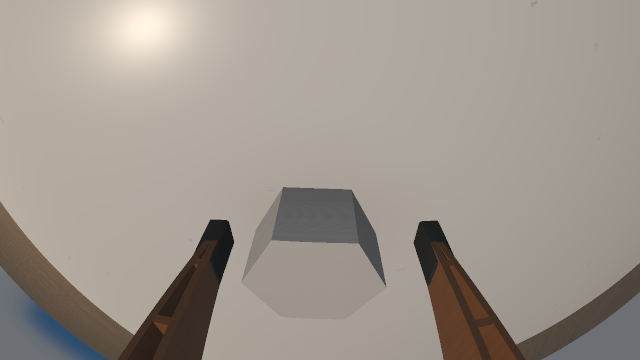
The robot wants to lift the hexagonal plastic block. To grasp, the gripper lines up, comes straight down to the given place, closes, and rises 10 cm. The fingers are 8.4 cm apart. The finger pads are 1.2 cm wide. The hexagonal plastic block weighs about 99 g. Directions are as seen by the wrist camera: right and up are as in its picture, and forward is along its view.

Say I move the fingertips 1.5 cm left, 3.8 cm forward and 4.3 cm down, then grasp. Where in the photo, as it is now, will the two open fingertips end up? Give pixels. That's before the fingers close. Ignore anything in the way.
(231, 286) and (367, 290)

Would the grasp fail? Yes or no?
Yes

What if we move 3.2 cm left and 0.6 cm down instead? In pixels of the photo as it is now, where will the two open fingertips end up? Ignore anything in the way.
(173, 240) and (346, 248)

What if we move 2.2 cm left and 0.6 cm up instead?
(188, 217) and (368, 221)
